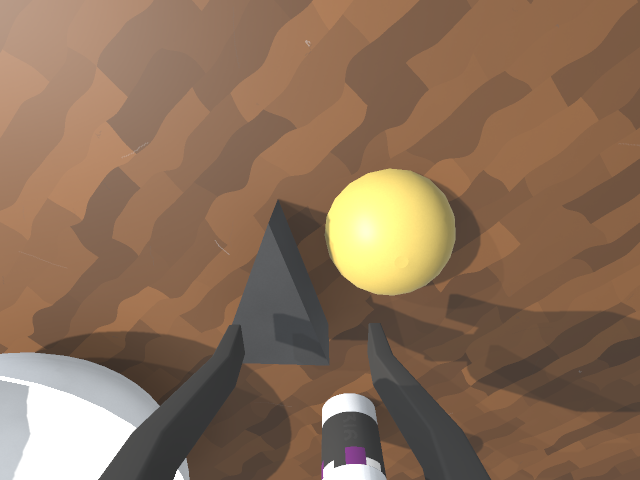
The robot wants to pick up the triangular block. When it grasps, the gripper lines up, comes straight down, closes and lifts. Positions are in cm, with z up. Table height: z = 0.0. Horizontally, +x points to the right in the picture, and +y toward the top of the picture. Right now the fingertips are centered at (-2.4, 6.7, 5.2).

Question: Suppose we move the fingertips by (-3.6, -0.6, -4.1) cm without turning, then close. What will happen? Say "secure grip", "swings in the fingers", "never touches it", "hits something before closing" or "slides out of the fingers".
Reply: hits something before closing
